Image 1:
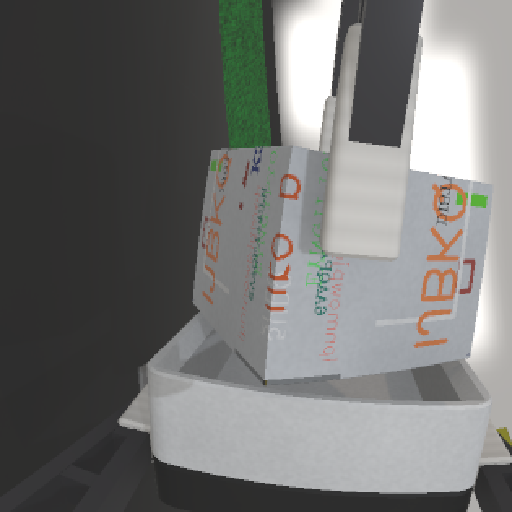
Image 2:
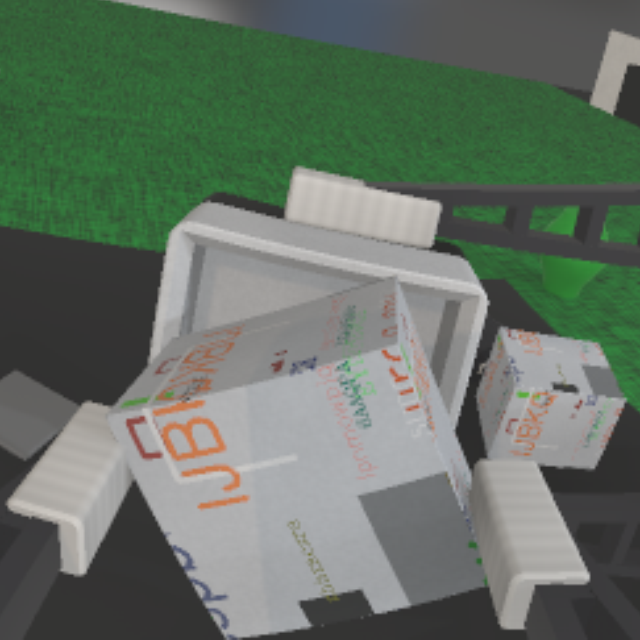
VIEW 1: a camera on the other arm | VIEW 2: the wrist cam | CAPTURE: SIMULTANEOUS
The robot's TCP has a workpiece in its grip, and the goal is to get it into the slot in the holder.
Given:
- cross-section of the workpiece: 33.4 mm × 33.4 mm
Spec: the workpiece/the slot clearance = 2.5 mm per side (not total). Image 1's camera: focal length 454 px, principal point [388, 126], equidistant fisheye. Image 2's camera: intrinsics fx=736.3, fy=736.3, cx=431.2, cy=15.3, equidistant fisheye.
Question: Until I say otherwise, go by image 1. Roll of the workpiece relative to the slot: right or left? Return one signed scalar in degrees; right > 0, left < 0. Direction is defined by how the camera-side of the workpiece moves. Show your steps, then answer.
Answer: Across its leading end, its midline runs from [219, 336] to [401, 329]
Matched to the slot, that would run from [218, 318] to [423, 345]
So it's rolled about 31° right
=> 31
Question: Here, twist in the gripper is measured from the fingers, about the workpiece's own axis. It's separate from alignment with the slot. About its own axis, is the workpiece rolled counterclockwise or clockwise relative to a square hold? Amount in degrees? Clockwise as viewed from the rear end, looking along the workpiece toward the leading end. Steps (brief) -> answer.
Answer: Across its leading end, its midline runs from [219, 336] to [401, 329]
Square in the fingers, that would run from [216, 320] to [421, 342]
So it's rolled about 27° counterclockwise
=> counterclockwise, 27 deg
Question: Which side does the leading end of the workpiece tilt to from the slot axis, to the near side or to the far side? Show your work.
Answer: Leading end at [320, 335]
10 mm back along its center line: [327, 275]
If it were straight, that would be at [326, 276]
The difference has a component of 0.7 px to the far side
At about 1.41 px/mm, that's 0.7 / 1.41 = 0.5 mm
Its rear end leans asin(0.5 / 10) = 3° that way, so its leading end points to the near side
=> near side
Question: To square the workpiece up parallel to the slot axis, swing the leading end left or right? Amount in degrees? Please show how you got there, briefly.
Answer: Leading end at [320, 335]
10 mm back along its center line: [327, 275]
If it were straight, that would be at [326, 276]
The difference has a component of 1.6 px right
At about 6.41 px/mm, that's 1.6 / 6.41 = 0.2 mm
Its rear end leans asin(0.2 / 10) = 1° that way, so its leading end points left
=> right, 1 deg
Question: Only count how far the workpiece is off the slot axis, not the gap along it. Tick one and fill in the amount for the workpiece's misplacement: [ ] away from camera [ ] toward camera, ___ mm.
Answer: Toward camera, 3.2 mm
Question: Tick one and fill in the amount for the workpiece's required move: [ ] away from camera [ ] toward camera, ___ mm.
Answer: Away from camera, 3.2 mm
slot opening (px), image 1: [323, 337]
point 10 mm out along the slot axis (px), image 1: [329, 280]
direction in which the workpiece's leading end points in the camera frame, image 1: [-0.13, 0.98, -0.17]
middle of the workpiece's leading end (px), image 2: [322, 412]
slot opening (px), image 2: [301, 400]
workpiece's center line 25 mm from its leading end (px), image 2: [303, 504]
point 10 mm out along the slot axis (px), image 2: [296, 433]
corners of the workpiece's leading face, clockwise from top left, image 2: [172, 337], [396, 274], [471, 473], [259, 526]
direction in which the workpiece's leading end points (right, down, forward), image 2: [-0.05, 0.09, 0.99]
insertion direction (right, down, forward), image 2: [-0.10, 0.05, 0.99]
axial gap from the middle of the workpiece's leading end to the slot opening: 1.5 mm
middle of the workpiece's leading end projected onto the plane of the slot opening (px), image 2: [323, 408]
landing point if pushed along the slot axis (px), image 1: [319, 343]
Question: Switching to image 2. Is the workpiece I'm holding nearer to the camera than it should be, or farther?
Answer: It's farther than it should be.
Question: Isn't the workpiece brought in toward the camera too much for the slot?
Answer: No
